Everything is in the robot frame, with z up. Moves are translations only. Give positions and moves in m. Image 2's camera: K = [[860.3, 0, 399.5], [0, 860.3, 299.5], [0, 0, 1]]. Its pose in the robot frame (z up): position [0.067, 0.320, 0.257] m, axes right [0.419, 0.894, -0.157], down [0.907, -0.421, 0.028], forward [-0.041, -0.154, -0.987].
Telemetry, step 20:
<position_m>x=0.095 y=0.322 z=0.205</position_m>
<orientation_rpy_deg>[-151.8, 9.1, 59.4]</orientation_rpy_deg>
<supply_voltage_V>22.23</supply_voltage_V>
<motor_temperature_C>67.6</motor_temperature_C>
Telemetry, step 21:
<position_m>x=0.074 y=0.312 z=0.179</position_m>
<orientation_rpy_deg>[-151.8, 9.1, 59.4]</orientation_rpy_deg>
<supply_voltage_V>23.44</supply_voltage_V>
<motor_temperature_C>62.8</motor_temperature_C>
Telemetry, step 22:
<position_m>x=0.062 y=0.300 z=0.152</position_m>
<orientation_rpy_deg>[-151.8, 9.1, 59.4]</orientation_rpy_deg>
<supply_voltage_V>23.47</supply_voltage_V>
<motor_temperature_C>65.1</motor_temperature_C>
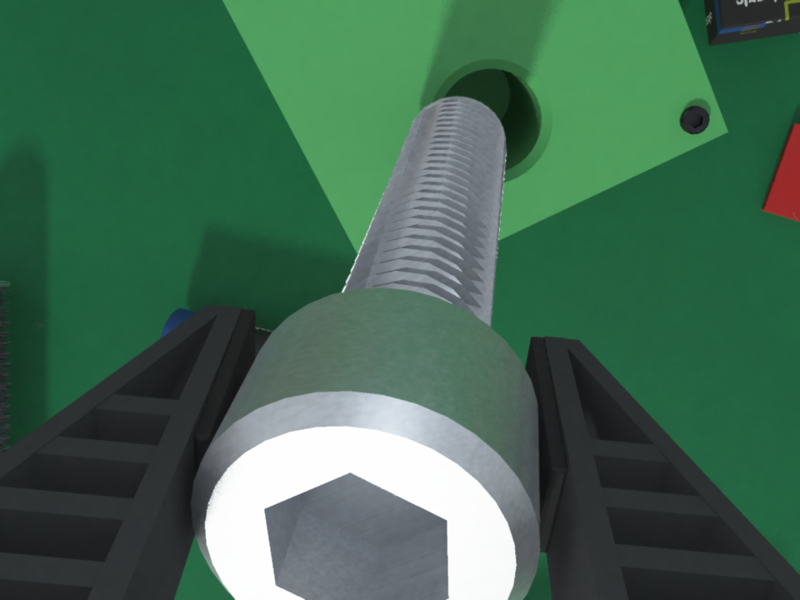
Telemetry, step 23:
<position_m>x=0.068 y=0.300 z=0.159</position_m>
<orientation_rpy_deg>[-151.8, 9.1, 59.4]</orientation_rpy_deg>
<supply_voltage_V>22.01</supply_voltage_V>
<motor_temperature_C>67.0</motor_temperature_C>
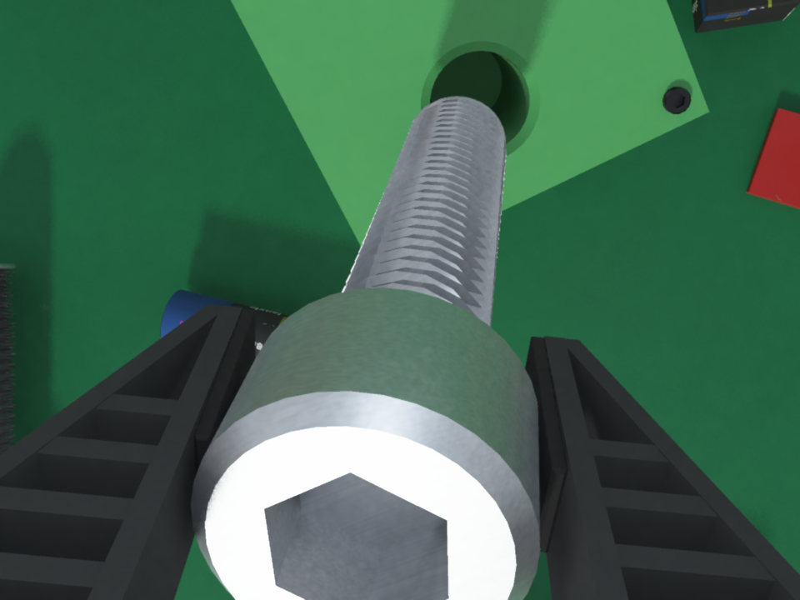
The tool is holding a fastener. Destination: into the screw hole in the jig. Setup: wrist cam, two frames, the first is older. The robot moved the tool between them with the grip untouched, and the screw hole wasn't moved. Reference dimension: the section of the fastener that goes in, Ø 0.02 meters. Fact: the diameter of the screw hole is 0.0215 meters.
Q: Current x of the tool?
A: 0.068 m
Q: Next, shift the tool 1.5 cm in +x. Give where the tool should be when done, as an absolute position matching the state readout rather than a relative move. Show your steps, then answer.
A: Now at x=0.068 y=0.300 z=0.159
Move by x=0.015 y=0.000 z=0.000
x: 0.068 + 0.015 = 0.083
y: 0.300 + 0.000 = 0.300
z: 0.159 + 0.000 = 0.159
Final answer: x=0.083 y=0.300 z=0.159
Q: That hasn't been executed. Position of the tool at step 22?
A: x=0.062 y=0.300 z=0.152
